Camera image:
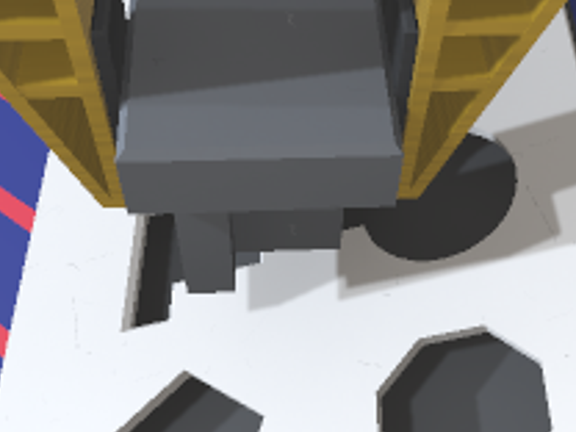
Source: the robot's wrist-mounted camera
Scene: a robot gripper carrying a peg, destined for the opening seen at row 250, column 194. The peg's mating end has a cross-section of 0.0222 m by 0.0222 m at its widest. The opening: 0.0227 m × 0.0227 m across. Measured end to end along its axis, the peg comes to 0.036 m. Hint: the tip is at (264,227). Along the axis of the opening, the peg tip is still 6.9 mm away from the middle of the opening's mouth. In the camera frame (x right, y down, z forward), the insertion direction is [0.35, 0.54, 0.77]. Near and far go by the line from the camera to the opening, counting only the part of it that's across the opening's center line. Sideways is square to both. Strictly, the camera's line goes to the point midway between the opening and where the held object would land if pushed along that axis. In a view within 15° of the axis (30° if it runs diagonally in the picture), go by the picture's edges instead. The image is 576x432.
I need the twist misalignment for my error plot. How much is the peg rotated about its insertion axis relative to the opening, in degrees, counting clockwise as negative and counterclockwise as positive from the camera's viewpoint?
3.0°
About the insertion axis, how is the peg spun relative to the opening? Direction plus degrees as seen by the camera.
CCW 3.0°
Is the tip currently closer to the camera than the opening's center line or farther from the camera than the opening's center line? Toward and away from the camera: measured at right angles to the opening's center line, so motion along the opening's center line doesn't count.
Closer
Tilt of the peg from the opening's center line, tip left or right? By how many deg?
Left, 19.7°
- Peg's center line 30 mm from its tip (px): (259,86)
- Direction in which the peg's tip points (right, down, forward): [-0.07, 0.59, 0.81]
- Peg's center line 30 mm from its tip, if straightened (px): (158,100)
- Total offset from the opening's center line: 16.5 mm
